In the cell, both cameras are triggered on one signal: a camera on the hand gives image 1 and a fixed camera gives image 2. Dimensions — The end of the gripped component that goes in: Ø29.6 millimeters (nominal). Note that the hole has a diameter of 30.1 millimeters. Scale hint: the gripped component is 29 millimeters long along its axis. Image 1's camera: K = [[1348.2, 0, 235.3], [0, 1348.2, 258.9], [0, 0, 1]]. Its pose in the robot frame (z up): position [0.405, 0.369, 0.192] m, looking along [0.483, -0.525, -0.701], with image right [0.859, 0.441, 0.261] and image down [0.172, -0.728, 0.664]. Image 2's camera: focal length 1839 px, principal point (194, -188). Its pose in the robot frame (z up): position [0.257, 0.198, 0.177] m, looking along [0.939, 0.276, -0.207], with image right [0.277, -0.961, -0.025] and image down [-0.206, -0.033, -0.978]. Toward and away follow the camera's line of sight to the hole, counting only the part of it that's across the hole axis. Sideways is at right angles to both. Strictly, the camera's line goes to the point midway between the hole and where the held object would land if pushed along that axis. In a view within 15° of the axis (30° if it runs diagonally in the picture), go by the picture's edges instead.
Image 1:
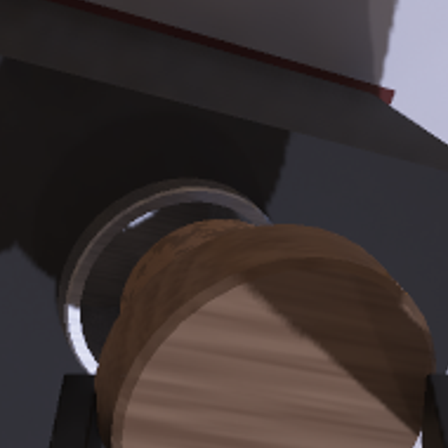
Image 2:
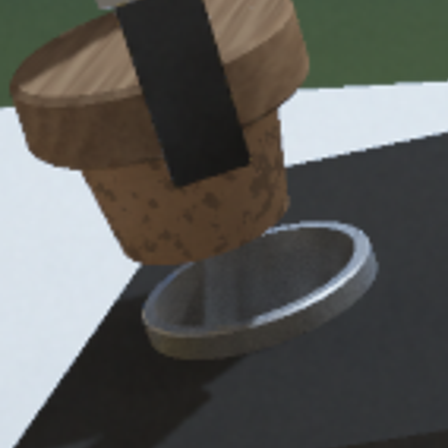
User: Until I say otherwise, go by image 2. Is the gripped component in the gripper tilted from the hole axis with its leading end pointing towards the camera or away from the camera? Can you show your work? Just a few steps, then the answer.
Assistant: If it were straight, the gripped component would be seen about 71° from end-on
It's seen about 68° from end-on
Its rear end leans 71 - 68 = 3° towards the camera, so its leading end points away from the camera
Final answer: away
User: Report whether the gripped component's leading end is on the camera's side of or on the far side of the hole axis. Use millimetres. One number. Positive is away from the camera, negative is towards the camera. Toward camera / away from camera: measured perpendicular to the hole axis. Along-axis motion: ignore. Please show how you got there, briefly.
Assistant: Image 2: leading end at (205, 222), hole at (254, 274)
Image 1: leading end at (207, 300), hole at (180, 298)
Let g be the gap along the axis, d the offset away from image 2's camera, and s the offset to the right in image 2
s ≈ -4.3 mm
In image 2 it looks 9.1 mm out along the axis: 0.94 g + 0.35 d = 9.1
In image 1 it looks 2.7 mm across the axis (right is positive): 0.85 d - 0.52 s = 2.7
Solving: g = 9.5 mm, d = 0.5 mm
Final answer: 0.5
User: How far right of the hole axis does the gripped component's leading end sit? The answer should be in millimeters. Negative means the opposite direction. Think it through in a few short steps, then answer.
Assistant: Leading end at (205, 222), hole at (254, 274)
Gap along the axis ≈ 9.5 mm
Pushed straight in, it lands at (225, 283)
Its miss has a component of 30.3 px left
Scale that way ≈ 7.0 px/mm
Offset = 30.3 / 7.0 = 4.3 mm
Final answer: -4.3
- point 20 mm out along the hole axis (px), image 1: (233, 365)
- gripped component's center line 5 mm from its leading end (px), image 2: (195, 190)
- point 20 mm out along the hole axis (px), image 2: (211, 145)
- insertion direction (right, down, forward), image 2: [0.31, 0.94, 0.12]
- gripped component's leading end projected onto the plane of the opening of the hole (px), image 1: (183, 271)
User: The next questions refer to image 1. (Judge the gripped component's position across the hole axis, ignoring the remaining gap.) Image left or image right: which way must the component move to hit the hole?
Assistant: Image left
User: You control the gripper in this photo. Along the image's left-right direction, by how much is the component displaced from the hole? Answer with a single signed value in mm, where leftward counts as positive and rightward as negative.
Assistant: -2.7 mm
